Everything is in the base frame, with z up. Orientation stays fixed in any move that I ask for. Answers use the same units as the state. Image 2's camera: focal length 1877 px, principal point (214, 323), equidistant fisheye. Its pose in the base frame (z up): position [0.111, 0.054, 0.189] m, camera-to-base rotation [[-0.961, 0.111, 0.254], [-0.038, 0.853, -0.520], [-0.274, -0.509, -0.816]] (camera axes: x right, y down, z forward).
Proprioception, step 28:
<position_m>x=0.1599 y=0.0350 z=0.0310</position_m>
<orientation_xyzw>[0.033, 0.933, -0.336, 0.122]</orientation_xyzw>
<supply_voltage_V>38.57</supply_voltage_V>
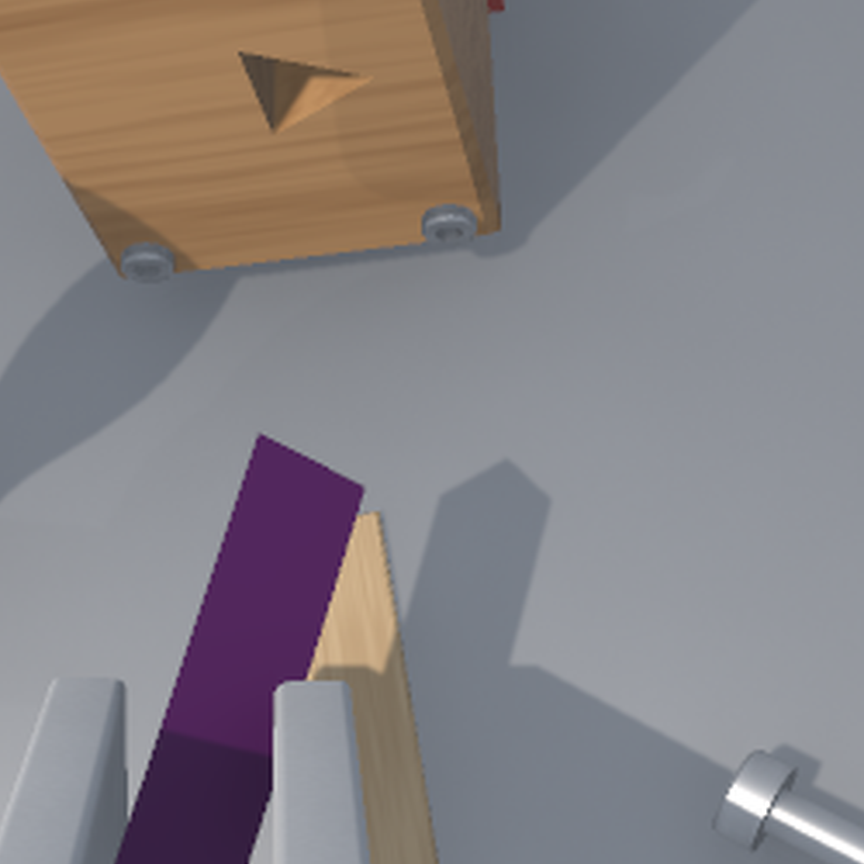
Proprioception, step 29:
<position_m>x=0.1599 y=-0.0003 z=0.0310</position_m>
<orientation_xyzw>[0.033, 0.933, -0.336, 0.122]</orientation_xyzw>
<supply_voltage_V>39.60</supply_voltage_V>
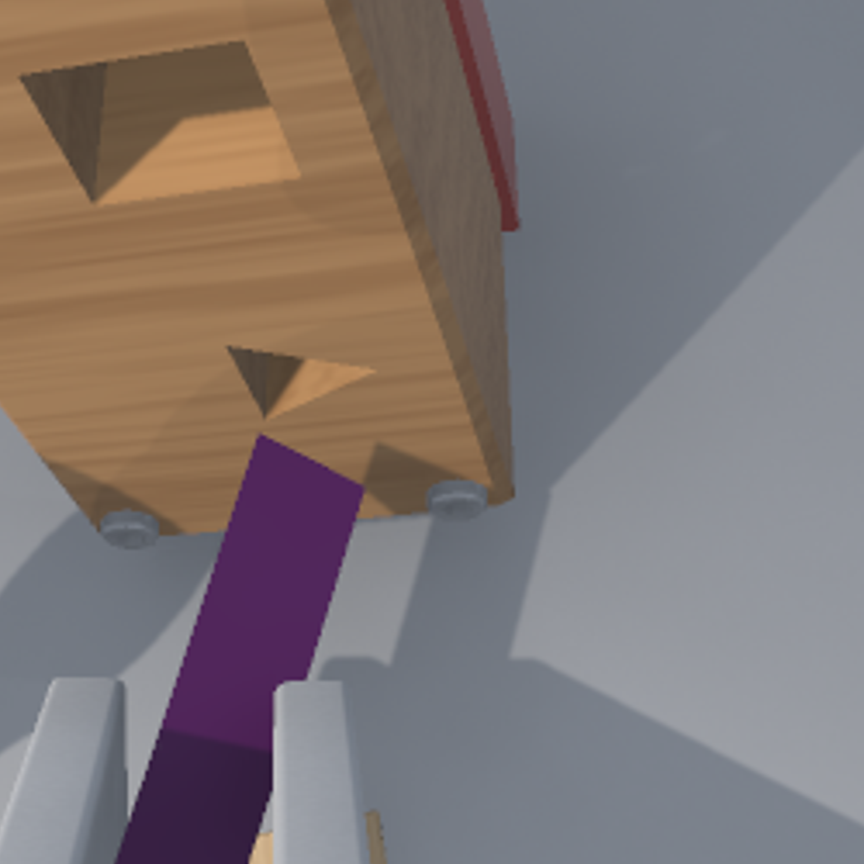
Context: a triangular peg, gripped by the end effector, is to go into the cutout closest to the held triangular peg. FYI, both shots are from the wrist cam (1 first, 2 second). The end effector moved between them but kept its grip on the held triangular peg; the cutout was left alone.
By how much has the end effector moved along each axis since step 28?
x=0.0000 y=-0.0353 z=0.0000

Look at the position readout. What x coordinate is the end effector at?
0.1599
